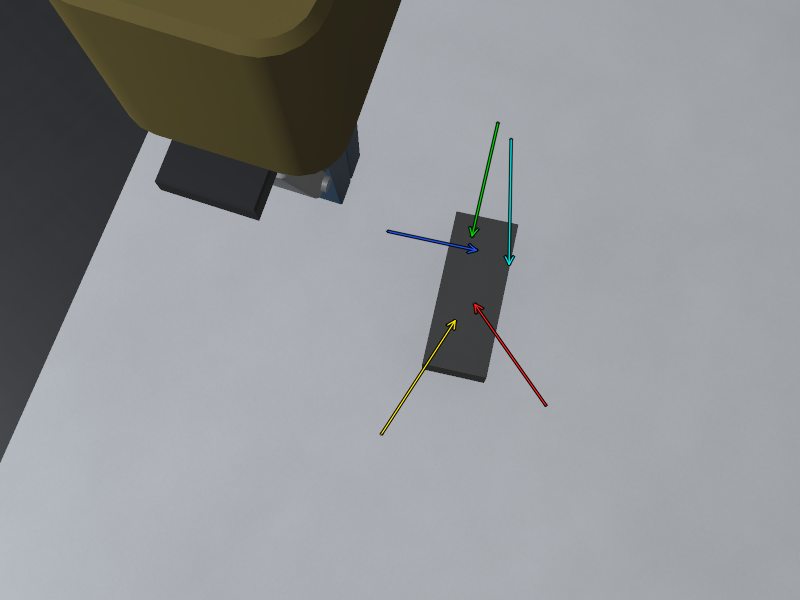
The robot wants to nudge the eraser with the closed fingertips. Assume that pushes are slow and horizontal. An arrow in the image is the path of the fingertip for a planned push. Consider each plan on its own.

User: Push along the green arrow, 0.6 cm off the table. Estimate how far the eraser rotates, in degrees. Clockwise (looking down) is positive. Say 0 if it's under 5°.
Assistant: 0

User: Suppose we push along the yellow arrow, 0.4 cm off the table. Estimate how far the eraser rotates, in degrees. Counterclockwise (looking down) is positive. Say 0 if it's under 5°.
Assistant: 0
